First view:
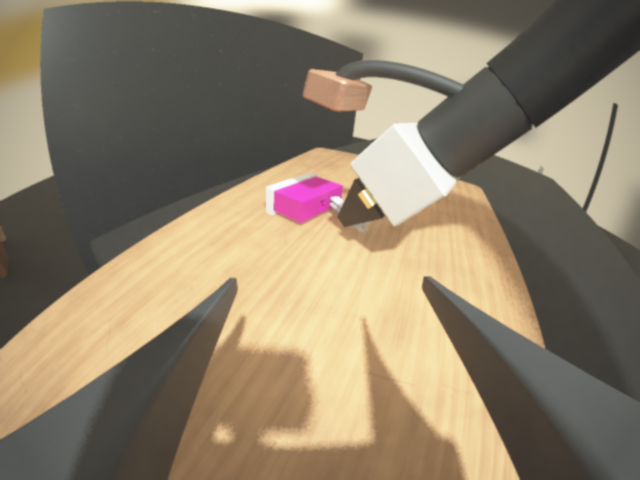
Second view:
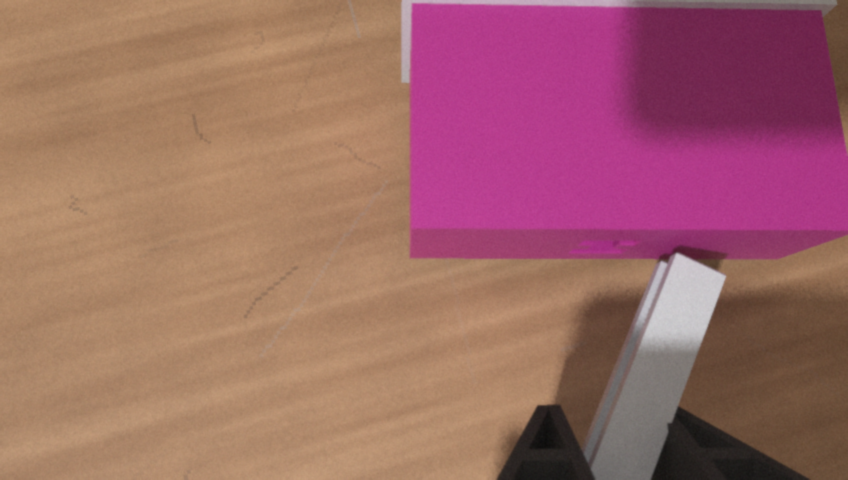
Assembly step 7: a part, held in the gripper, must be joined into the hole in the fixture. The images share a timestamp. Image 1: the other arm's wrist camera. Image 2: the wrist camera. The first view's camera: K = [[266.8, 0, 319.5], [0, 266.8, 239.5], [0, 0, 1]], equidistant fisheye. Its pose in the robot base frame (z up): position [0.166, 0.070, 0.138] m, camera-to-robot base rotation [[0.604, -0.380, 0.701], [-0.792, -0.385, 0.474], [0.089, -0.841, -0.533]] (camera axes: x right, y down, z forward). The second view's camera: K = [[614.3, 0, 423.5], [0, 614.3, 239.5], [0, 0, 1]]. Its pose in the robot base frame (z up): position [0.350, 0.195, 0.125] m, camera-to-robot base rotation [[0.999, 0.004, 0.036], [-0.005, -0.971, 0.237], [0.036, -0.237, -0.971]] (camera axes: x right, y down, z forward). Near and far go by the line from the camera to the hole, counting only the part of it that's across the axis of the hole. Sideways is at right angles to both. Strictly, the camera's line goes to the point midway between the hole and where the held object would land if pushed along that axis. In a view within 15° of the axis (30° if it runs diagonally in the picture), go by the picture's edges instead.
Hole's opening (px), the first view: (322, 204)
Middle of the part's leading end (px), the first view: (333, 200)
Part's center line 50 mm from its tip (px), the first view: (357, 221)
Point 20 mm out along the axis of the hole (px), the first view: (337, 210)
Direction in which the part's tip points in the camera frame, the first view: [-0.44, -0.51, 0.74]
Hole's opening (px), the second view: (603, 247)
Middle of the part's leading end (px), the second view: (690, 268)
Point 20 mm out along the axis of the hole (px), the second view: (612, 357)
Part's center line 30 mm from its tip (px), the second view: (630, 422)
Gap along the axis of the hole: 4.1 mm
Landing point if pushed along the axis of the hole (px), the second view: (687, 246)
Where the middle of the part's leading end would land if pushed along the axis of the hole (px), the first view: (330, 199)

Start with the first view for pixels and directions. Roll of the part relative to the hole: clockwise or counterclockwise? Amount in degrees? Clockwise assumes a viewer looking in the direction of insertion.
Counterclockwise, 1°

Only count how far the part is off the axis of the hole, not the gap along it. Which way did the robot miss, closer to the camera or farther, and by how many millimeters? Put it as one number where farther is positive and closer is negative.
+12.9 mm

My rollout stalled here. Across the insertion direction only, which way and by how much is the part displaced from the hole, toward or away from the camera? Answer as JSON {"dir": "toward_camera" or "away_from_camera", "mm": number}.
{"dir": "away_from_camera", "mm": 12.9}

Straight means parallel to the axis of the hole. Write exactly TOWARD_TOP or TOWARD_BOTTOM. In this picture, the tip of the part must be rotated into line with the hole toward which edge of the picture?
TOWARD_BOTTOM

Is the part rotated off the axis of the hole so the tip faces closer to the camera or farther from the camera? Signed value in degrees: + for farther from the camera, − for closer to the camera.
24

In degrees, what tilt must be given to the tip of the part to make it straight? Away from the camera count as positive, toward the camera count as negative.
-24°
